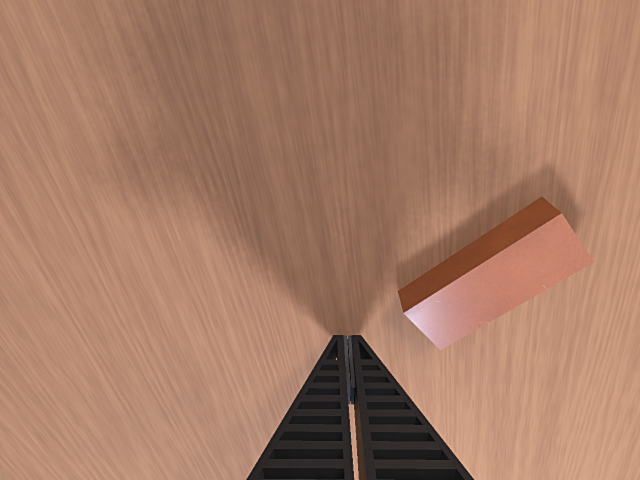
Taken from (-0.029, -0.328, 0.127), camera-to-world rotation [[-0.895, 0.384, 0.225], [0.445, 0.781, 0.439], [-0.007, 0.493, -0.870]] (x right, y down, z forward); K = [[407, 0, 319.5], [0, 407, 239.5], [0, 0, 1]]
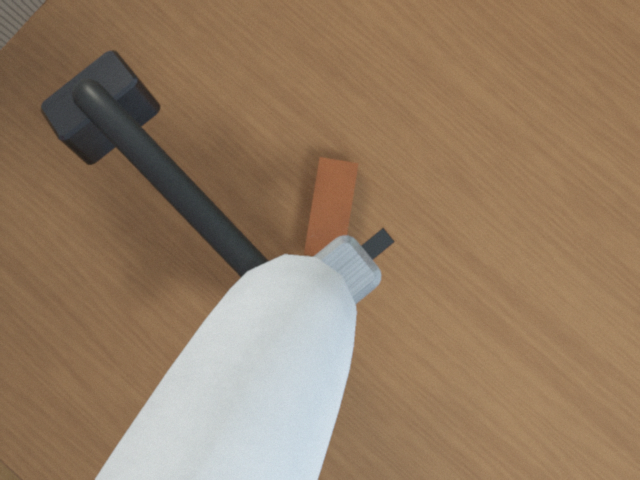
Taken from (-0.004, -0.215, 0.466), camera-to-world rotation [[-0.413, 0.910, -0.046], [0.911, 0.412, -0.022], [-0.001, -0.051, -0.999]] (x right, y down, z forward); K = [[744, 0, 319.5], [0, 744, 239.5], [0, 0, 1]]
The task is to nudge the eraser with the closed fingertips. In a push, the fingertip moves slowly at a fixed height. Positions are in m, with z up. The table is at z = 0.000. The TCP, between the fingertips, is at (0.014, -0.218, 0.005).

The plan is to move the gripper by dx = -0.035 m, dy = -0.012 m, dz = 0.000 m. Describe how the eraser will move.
It slides, and turns clockwise by about 10° (seen from above).

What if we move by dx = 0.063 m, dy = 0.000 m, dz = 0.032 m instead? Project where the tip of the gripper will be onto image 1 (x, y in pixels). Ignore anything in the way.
(197, 460)
